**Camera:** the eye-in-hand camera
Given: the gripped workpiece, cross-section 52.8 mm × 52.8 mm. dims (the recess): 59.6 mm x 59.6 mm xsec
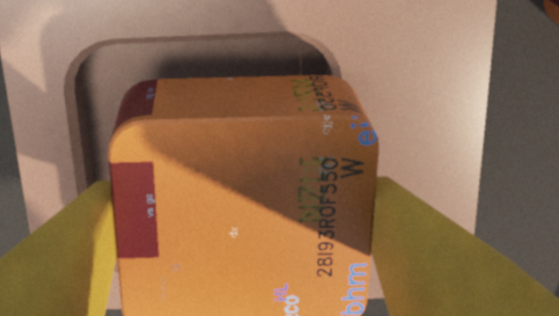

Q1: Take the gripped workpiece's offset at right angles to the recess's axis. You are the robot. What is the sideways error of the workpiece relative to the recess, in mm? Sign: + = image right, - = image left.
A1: +7.7 mm

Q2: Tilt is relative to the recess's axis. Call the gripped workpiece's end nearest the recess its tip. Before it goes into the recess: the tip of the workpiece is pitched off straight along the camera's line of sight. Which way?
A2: Toward the lens

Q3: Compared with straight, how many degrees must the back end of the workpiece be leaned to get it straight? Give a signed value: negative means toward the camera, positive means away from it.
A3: -2°

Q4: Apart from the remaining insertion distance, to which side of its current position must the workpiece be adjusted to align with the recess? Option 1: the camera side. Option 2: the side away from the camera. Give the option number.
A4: 1

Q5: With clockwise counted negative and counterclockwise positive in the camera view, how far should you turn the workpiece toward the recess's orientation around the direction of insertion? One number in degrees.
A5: +2°
